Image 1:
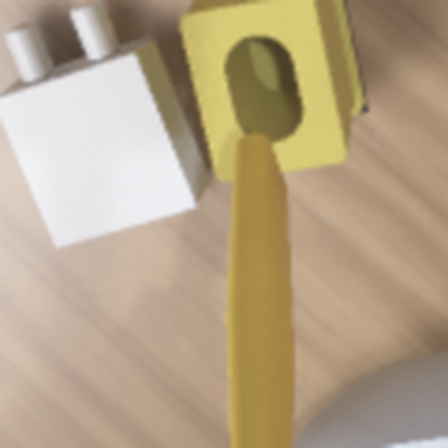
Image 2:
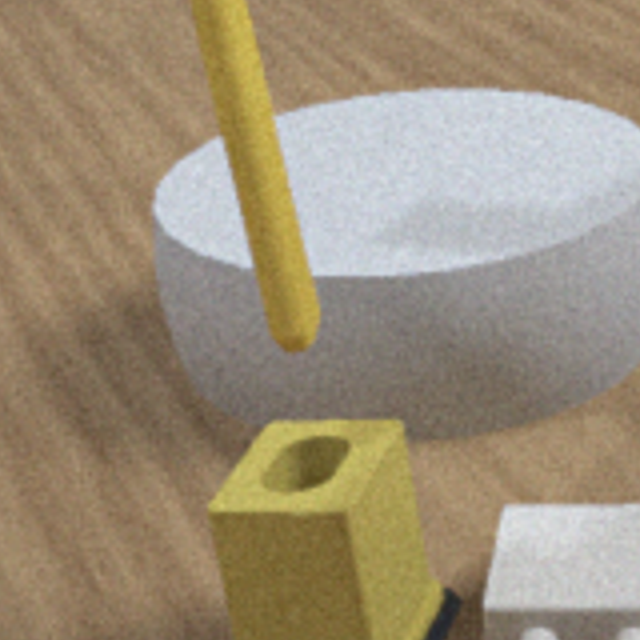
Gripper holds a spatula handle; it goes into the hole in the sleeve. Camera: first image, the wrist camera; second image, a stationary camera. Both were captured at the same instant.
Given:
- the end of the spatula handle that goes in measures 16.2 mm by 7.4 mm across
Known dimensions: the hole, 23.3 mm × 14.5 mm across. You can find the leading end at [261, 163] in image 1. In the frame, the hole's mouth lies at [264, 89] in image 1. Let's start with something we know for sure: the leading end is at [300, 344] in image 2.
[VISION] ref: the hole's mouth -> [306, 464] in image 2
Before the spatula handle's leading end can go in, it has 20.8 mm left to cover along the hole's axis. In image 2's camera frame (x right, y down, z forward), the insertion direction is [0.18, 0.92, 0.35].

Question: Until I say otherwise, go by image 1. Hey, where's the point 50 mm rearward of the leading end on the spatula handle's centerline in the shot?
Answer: [261, 300]
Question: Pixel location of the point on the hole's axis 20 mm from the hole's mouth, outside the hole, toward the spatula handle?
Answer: [252, 121]
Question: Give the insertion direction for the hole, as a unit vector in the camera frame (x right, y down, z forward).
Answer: [0.11, -0.23, 0.97]
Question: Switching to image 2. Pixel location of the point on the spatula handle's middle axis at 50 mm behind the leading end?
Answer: [238, 89]
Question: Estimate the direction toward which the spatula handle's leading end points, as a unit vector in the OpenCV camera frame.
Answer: [0.23, 0.95, 0.23]
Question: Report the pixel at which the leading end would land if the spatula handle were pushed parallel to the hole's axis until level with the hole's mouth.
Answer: [319, 443]
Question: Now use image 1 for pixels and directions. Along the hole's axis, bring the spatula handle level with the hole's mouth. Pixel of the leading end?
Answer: [272, 127]
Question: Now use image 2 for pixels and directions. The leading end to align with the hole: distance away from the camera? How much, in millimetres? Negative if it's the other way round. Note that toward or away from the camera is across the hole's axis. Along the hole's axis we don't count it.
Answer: -7.6
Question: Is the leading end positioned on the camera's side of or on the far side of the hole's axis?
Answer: Far side
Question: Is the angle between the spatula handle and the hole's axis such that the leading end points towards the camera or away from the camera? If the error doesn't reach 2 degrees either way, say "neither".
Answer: Towards
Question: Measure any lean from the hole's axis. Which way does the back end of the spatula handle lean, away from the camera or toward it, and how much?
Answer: Away from the camera, 7.0 degrees.
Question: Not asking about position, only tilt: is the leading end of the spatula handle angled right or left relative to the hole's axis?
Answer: Right
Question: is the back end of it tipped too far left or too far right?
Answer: left
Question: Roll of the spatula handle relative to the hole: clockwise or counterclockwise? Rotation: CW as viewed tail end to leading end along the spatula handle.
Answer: Counterclockwise
